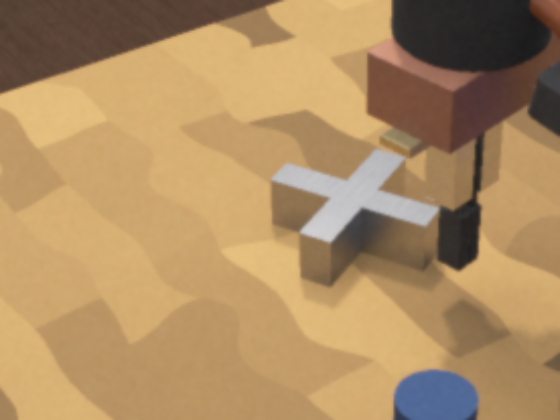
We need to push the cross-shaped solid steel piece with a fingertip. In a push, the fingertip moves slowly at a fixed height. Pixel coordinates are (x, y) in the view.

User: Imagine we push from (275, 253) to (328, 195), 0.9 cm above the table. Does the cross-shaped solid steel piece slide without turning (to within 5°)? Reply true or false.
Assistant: false
